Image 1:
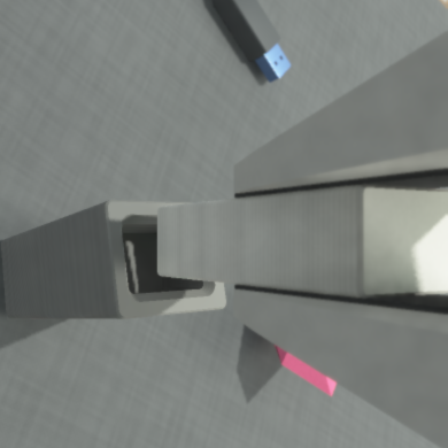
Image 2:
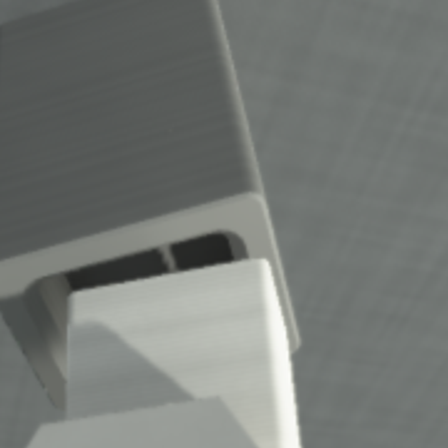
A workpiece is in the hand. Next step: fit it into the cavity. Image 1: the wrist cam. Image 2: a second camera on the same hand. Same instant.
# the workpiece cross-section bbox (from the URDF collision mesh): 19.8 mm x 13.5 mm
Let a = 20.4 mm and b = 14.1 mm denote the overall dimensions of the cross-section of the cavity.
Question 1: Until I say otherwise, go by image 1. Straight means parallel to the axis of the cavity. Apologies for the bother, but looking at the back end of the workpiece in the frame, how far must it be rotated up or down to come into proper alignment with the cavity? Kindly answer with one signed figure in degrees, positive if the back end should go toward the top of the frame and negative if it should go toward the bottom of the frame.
+8°
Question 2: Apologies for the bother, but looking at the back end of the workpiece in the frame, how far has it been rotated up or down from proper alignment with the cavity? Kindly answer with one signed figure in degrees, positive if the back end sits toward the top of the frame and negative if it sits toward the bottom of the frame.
-8°
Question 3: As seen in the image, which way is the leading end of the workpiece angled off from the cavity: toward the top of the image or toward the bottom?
top
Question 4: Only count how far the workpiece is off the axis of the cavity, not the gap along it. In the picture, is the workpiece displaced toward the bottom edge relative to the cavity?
No
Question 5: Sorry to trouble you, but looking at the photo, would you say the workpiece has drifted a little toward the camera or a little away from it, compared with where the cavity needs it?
away
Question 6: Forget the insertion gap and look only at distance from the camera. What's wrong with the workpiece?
Too far from the camera.
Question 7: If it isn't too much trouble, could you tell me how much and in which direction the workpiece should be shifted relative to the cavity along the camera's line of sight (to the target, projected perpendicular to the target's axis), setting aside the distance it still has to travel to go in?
4 mm toward the camera
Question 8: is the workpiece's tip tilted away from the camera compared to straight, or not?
yes
